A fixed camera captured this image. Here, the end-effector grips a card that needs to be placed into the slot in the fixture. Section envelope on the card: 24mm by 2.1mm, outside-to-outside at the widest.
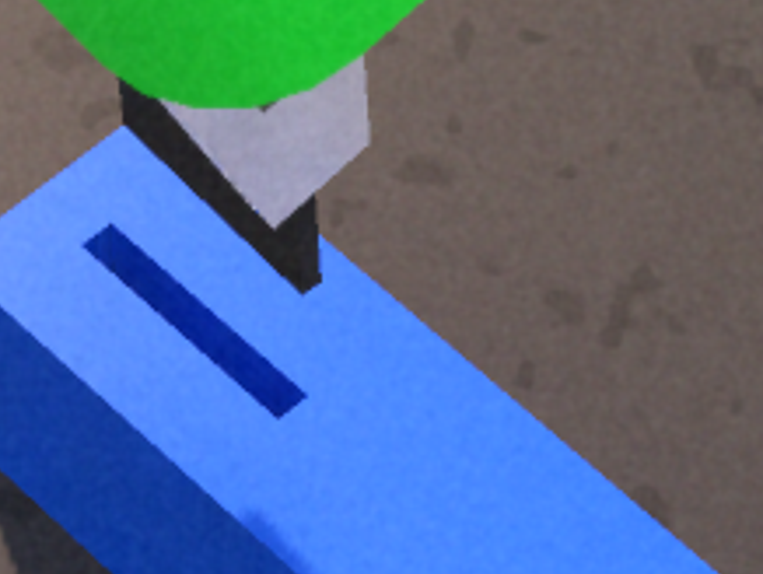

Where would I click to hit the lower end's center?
(221, 203)
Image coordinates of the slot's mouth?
(193, 319)
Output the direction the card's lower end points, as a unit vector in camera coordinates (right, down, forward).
[0.04, 0.68, 0.73]
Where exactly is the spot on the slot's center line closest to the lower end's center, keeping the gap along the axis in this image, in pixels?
(189, 169)
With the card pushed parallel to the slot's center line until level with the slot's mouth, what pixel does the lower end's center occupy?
(223, 353)
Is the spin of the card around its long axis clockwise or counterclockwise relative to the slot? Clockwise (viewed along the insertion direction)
clockwise
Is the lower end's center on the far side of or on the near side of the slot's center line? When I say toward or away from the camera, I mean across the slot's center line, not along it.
near side
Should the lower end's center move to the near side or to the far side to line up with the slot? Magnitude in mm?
far side, 3.7 mm
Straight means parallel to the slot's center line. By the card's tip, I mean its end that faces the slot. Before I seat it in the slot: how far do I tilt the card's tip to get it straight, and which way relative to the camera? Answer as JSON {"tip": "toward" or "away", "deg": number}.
{"tip": "away", "deg": 2.0}
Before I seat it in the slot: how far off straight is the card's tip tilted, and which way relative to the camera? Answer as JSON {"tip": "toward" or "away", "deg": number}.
{"tip": "toward", "deg": 2.0}
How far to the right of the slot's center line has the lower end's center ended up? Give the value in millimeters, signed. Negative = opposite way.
2.6
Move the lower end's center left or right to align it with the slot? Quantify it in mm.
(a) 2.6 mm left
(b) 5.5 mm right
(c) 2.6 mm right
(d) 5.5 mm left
a
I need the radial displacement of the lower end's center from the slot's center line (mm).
4.5 mm
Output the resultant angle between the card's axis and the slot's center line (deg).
3.4°
